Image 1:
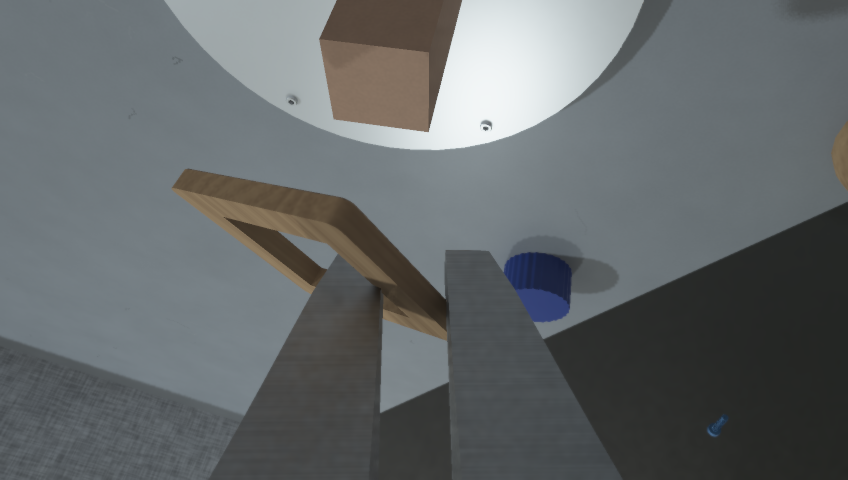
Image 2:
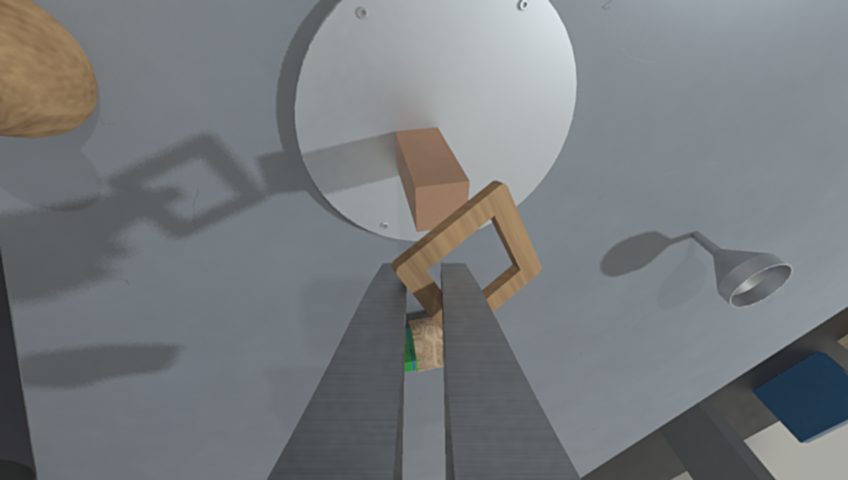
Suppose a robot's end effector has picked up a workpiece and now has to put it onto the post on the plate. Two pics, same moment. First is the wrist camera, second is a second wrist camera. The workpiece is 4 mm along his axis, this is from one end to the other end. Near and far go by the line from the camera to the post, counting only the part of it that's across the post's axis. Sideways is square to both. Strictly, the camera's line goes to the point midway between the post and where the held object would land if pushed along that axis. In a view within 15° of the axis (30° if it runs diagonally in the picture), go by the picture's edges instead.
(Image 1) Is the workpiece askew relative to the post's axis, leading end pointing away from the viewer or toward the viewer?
toward
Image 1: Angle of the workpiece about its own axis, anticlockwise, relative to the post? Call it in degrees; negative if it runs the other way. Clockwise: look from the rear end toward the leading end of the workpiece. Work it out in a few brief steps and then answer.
Across its leading end, its midline runs from (254, 179) to (386, 298)
Matched to the post, that would run from (299, 194) to (350, 284)
So it's rolled about 25° anticlockwise
=> 25
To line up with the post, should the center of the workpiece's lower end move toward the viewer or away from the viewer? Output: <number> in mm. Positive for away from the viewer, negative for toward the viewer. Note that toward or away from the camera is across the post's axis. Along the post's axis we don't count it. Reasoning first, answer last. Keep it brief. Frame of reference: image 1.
Image 1: leading end at (329, 247), post at (377, 88)
Image 2: leading end at (470, 264), post at (442, 207)
Let g be the gap along the axis, d the offset away from image 1's camera, and s the offset to the right in image 1
s ≈ 1.0 mm
In image 1 it looks 27.6 mm out along the axis: 0.7 g + 0.71 d = 27.6
In image 2 it looks 19.6 mm out along the axis: 0.6 g - 0.63 d - 0.49 s = 19.6
Solving: g = 36.5 mm, d = 2.9 mm
=> -2.9
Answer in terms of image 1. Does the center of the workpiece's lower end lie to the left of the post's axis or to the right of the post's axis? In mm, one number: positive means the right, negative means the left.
1.0
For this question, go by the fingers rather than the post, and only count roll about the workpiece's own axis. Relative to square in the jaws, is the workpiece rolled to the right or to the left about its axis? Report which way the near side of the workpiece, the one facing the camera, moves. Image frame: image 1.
left
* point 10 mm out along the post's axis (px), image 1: (365, 124)
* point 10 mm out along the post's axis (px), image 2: (448, 222)
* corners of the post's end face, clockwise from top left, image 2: (415, 187), (469, 181), (466, 225), (416, 232)
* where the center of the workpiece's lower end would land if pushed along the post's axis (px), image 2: (442, 201)
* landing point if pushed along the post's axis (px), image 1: (378, 100)
